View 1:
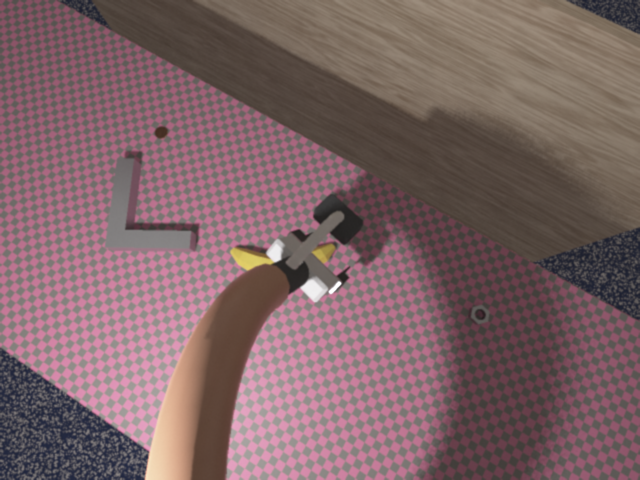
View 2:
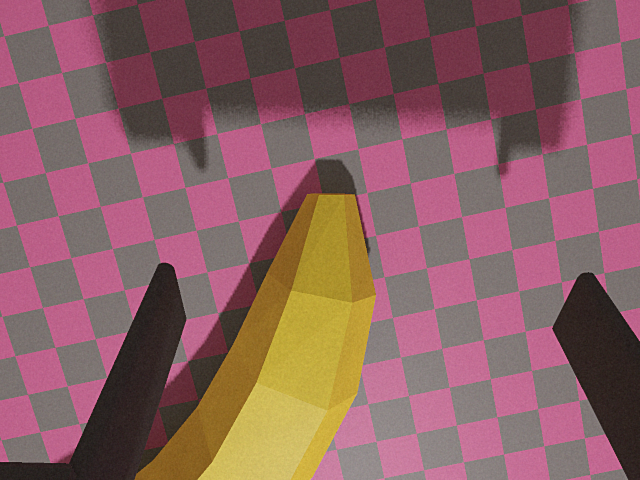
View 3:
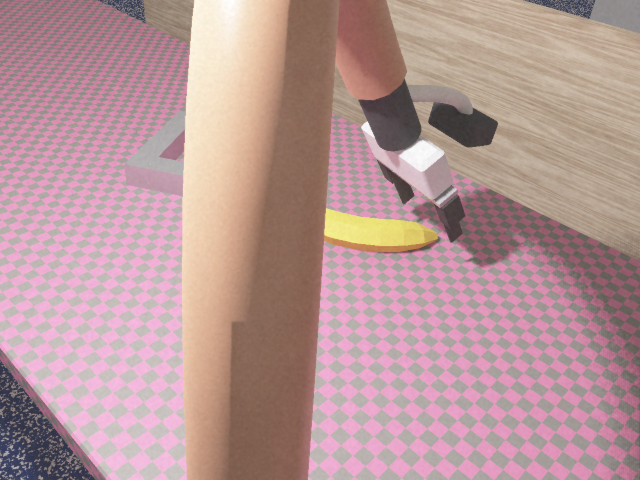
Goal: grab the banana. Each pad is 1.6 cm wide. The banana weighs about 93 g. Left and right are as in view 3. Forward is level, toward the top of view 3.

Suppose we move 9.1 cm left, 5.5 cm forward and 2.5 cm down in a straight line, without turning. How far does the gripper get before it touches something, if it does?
About 4.8 cm
